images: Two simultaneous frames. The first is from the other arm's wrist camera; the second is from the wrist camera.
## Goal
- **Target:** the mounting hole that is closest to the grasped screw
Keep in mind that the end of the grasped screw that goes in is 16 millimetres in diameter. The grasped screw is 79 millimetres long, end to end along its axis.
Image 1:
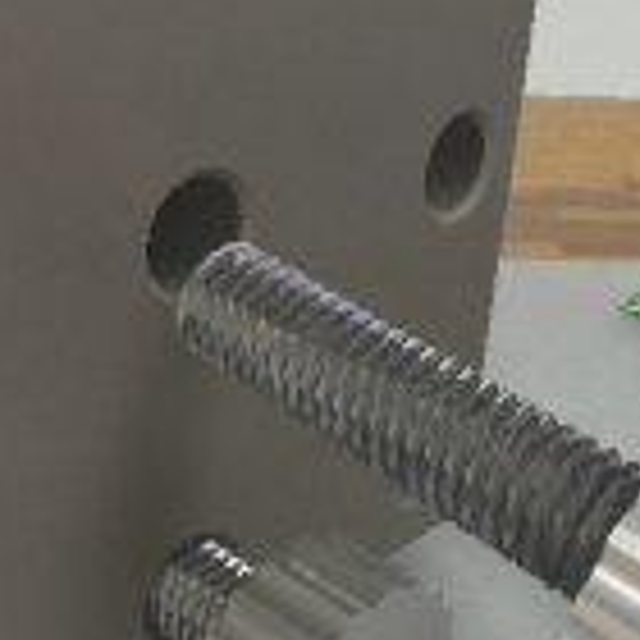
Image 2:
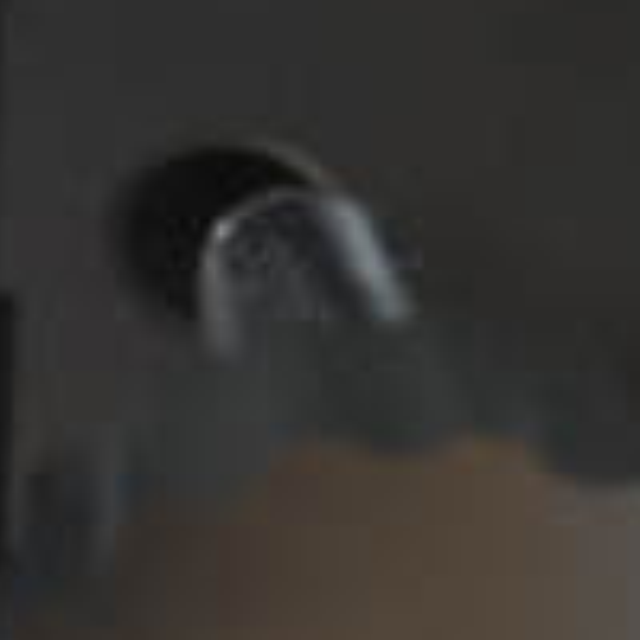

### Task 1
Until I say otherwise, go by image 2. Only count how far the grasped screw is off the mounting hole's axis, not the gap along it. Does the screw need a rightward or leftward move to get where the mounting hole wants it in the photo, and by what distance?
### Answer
Leftward, 6 mm

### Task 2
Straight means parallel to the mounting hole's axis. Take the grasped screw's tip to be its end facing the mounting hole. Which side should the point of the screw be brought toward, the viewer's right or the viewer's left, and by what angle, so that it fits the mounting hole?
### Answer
The viewer's right, 6°

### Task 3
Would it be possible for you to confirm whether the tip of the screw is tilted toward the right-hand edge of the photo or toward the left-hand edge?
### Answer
It is tilted toward the left-hand edge.
